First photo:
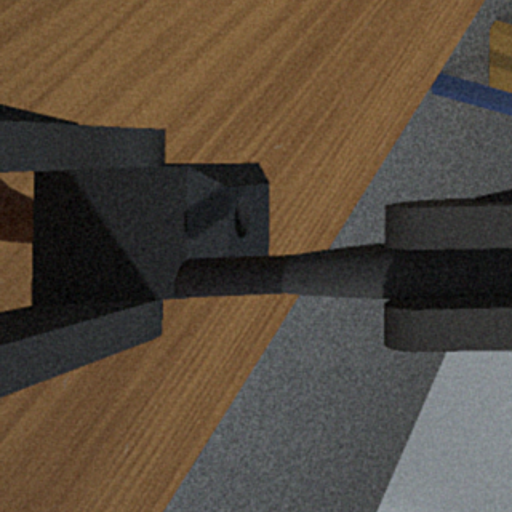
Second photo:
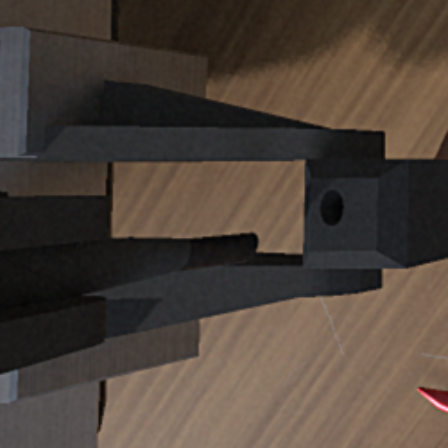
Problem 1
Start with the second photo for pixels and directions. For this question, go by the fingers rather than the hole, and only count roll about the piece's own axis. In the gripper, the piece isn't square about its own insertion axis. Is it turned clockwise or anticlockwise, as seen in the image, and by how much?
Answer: clockwise, 26°
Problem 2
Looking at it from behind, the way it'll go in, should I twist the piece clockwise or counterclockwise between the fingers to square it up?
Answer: counterclockwise
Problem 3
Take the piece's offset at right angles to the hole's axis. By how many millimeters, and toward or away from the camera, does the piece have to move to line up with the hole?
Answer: 10.4 mm toward the camera.
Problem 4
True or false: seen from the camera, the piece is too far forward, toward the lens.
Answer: False
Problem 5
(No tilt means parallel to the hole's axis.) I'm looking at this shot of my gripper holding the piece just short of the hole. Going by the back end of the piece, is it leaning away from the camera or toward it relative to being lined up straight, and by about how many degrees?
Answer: Away from the camera, 3°
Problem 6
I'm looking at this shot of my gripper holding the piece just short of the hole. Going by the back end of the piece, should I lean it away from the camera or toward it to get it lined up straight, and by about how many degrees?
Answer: Toward the camera, 3°
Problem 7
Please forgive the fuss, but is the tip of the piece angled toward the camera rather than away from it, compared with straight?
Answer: Yes
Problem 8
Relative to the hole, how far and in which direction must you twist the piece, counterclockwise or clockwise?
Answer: Twist it 26° counterclockwise.
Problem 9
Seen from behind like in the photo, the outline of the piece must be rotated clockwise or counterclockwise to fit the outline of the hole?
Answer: counterclockwise
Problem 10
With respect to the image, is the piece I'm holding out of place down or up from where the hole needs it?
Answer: down
